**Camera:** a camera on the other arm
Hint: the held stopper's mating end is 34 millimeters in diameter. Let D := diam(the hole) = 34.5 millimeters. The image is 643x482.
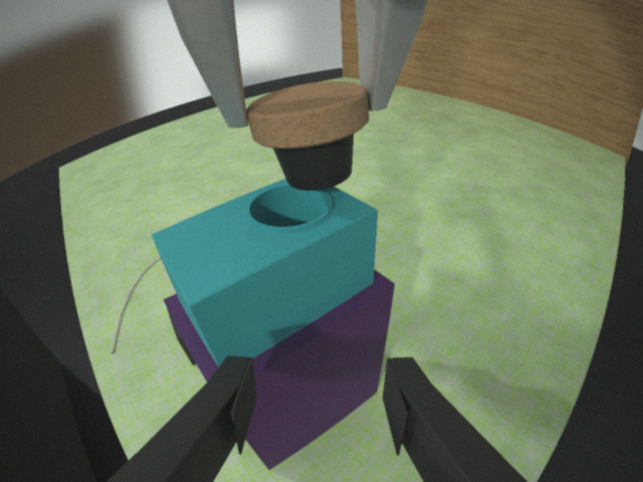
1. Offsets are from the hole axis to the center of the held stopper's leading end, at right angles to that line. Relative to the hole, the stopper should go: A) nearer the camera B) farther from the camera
A
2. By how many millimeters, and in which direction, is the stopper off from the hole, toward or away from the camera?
7 mm away from the camera
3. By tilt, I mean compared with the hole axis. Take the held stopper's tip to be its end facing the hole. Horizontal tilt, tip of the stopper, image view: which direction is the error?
Right
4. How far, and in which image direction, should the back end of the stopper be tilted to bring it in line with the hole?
6° to the right
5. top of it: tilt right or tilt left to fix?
right
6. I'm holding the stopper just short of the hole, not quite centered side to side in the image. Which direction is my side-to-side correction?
Leftward.
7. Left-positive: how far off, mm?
-14 mm
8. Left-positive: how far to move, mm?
14 mm
